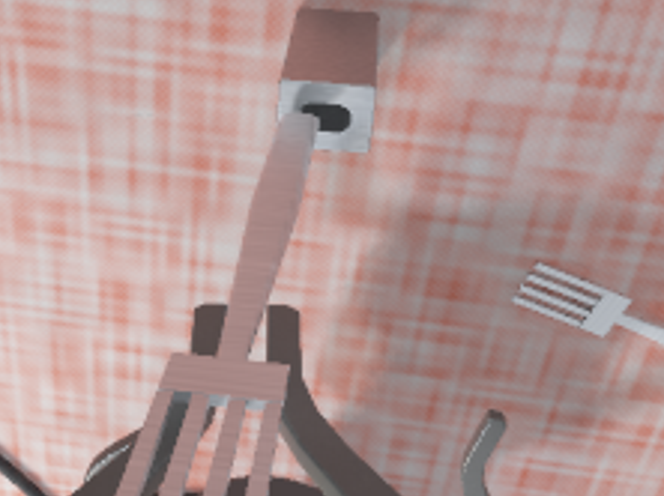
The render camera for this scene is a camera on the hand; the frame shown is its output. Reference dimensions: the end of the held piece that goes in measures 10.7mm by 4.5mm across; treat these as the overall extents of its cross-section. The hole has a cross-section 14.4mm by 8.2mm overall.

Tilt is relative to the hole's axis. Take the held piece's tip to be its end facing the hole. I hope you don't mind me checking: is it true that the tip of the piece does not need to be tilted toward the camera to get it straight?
No

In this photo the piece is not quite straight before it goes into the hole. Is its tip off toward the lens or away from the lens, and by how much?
Away from the lens, 6°

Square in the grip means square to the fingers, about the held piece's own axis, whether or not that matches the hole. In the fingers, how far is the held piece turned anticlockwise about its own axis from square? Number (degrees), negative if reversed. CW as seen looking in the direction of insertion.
-1

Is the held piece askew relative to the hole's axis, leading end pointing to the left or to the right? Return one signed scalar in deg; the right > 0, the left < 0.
2

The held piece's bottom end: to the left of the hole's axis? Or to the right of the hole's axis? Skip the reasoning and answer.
left

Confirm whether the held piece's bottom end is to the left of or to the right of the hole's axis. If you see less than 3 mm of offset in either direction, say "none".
left

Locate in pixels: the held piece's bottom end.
[300, 117]

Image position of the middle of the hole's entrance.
[324, 117]

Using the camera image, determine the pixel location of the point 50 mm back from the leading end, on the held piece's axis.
[280, 188]

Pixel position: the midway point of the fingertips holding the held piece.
[246, 311]

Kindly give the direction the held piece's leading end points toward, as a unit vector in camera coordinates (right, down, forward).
[0.14, -0.47, 0.87]

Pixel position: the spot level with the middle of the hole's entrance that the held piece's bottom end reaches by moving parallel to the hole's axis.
[300, 115]
